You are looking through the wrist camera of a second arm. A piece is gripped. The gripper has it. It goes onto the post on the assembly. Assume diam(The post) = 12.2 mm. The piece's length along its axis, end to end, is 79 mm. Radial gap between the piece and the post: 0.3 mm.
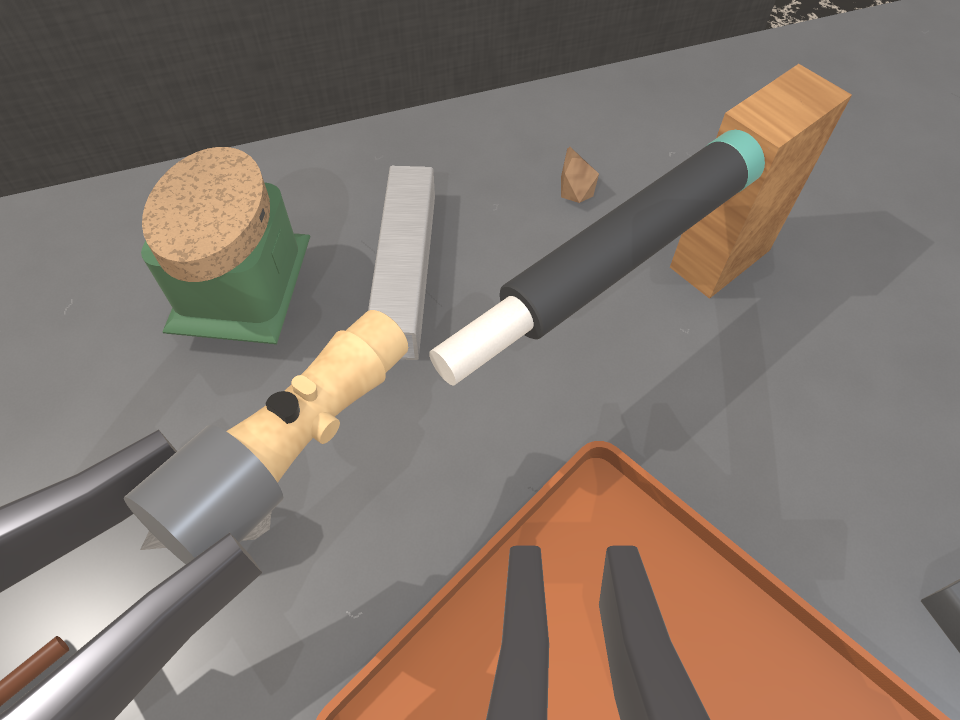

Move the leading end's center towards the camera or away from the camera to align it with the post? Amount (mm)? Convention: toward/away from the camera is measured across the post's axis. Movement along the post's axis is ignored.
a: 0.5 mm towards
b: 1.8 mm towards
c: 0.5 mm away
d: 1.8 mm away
b

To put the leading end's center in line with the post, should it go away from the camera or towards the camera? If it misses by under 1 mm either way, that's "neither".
towards

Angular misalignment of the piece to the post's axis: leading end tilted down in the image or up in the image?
up

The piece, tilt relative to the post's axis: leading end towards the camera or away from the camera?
away

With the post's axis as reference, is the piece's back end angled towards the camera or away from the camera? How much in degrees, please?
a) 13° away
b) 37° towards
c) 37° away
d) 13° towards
d
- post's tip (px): (442,368)
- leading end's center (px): (386,332)
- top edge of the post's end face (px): (430,350)
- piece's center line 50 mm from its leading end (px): (257,452)
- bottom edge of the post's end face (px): (454,385)
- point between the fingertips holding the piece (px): (210,500)
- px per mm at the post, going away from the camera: 1.0
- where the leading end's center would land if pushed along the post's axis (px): (406,319)
